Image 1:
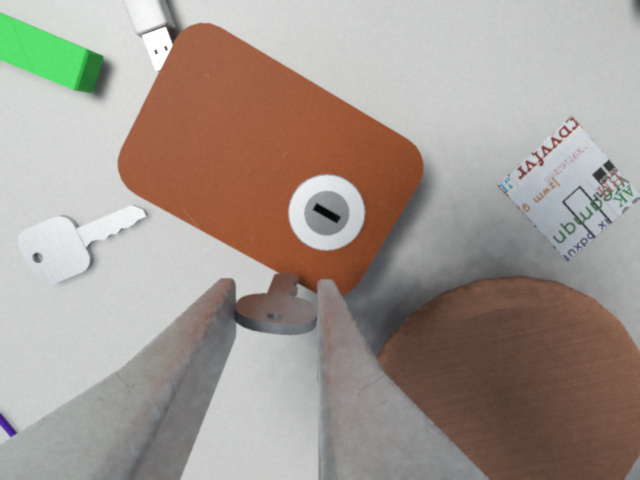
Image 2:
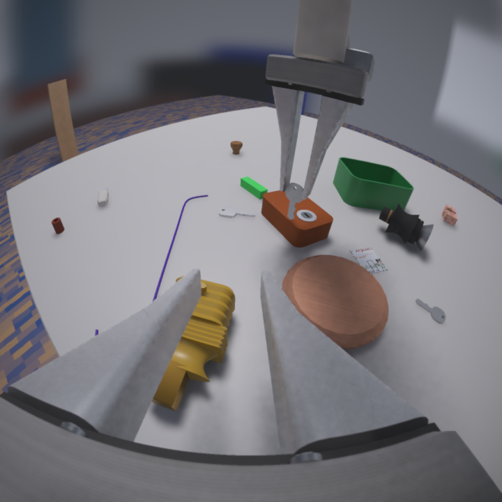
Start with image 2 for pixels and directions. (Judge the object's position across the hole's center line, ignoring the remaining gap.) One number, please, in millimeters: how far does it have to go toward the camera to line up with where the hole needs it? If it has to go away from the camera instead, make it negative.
-16.4 mm
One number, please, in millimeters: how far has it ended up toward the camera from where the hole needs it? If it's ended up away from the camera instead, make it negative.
+16.4 mm
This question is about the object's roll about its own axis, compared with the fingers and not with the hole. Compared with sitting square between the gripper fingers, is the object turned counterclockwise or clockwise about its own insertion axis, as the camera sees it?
Clockwise
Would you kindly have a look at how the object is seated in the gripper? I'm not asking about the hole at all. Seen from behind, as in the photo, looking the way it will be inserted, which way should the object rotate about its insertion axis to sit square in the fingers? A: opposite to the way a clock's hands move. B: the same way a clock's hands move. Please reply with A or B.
A
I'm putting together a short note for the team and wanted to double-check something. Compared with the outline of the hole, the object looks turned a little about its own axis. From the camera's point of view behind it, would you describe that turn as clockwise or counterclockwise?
Counterclockwise
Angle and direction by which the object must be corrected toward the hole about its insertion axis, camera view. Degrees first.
23° clockwise
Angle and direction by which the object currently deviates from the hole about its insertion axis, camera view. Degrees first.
23° counterclockwise
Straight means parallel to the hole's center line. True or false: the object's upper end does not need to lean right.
false
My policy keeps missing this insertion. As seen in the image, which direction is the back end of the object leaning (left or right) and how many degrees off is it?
Left, 2 degrees
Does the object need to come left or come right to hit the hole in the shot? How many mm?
Right, 17.0 mm
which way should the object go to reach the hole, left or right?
right
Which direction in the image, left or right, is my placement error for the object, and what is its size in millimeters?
Left, 17.0 mm
